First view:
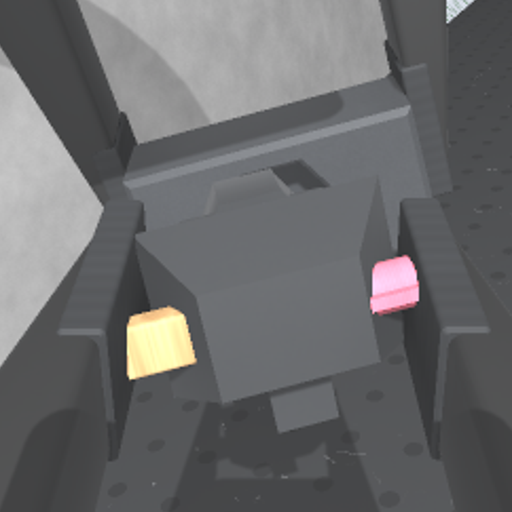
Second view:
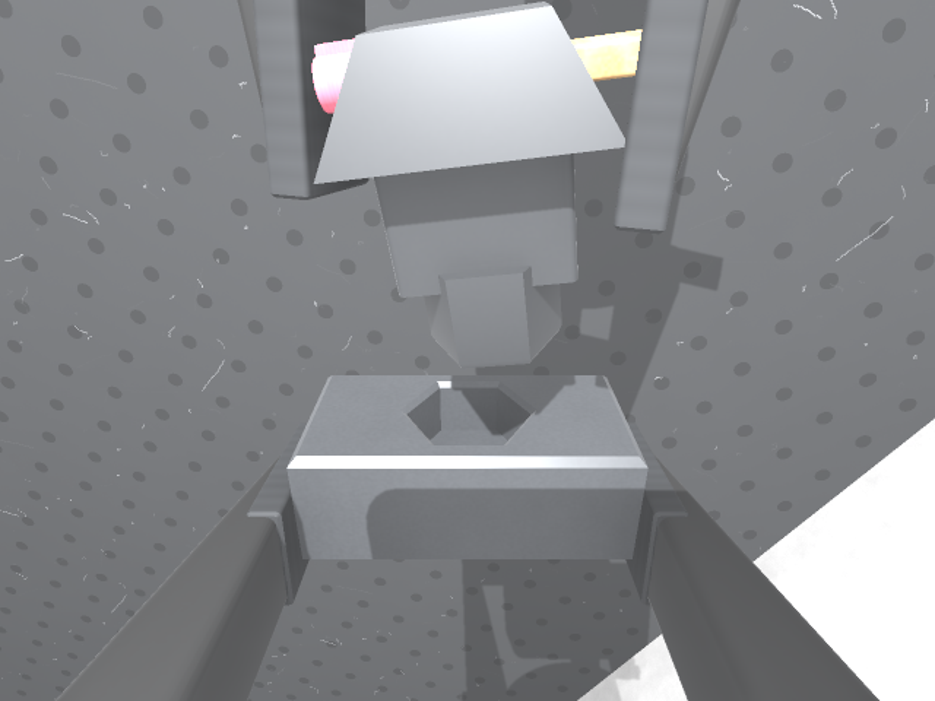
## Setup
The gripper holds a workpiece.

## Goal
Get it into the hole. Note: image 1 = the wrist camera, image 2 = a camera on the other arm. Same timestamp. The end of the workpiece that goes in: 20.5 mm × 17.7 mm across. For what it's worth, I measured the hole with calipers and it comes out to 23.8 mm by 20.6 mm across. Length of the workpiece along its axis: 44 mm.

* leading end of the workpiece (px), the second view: (496, 335)
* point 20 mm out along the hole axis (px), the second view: (468, 312)
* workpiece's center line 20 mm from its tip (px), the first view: (266, 261)

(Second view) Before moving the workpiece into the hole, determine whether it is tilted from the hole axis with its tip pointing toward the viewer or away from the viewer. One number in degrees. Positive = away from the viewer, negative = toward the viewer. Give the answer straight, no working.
7
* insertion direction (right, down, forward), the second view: [0.00, 0.90, 0.44]

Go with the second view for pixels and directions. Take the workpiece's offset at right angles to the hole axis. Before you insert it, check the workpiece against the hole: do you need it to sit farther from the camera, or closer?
Farther

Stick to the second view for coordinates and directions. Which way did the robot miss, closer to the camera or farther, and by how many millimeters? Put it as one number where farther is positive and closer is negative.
-11 mm
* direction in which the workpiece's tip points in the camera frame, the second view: [0.13, 0.83, 0.54]
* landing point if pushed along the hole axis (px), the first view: (250, 174)

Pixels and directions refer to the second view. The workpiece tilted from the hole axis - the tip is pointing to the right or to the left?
right

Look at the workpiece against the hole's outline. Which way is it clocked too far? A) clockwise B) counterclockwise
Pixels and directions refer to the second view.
A

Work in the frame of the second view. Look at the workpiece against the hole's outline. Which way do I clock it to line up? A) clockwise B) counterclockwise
B
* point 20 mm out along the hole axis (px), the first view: (290, 264)
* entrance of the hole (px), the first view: (284, 215)

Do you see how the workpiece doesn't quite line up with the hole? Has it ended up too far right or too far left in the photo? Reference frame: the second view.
It's ended up too far right.

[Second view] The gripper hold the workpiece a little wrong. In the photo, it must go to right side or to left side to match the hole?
Left side
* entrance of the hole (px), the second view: (468, 410)
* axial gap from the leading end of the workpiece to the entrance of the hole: 20 mm
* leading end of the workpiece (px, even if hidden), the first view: (251, 220)
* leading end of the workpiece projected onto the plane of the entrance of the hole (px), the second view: (493, 443)
